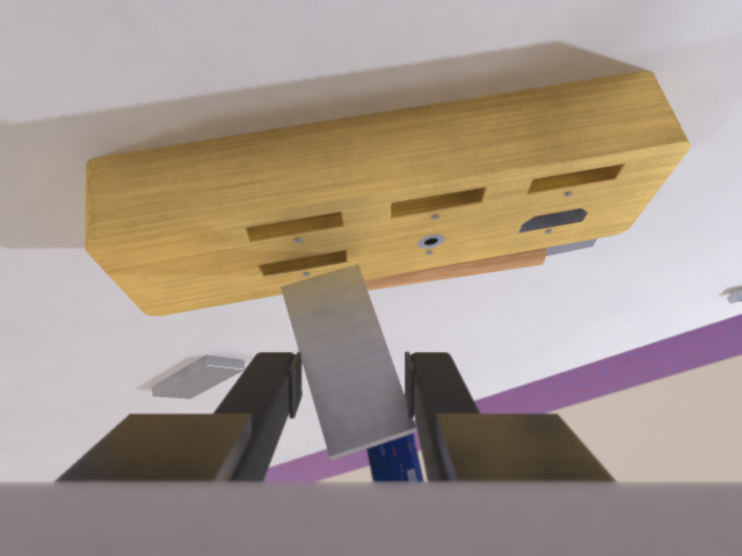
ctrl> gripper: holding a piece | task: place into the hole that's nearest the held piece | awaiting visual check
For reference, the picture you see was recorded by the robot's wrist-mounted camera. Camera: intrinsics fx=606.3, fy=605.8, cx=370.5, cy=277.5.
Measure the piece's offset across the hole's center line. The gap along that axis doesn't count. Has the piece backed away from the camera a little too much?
Yes
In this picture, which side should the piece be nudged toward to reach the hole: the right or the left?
It should be nudged toward the left.
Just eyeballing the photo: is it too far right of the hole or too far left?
It's too far right.
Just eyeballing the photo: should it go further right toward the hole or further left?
It should go further left.
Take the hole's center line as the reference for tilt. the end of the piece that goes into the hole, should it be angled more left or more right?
right
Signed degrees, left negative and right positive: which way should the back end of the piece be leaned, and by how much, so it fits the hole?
-7°
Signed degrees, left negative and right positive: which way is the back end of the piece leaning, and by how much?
+7°
